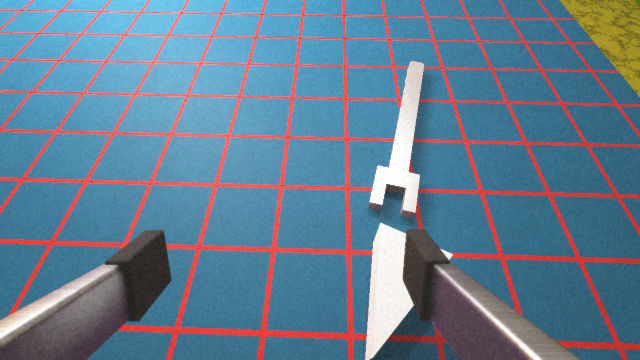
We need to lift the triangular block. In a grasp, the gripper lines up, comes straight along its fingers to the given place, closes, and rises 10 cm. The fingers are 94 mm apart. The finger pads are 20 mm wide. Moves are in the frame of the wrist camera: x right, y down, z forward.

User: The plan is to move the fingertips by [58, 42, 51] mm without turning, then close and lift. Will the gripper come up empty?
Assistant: No.

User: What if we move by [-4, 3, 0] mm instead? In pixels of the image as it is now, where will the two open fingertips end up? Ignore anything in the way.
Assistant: [159, 263] and [394, 263]

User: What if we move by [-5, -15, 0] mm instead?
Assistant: [155, 219] and [390, 218]

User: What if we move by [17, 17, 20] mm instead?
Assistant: [226, 281] and [428, 280]

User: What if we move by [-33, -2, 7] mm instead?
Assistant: [98, 248] and [320, 247]

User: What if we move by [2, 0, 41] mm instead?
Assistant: [210, 237] and [386, 236]

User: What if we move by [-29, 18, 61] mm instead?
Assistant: [170, 260] and [327, 260]

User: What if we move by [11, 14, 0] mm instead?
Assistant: [195, 291] and [430, 290]

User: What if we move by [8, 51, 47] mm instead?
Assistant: [225, 327] and [395, 326]
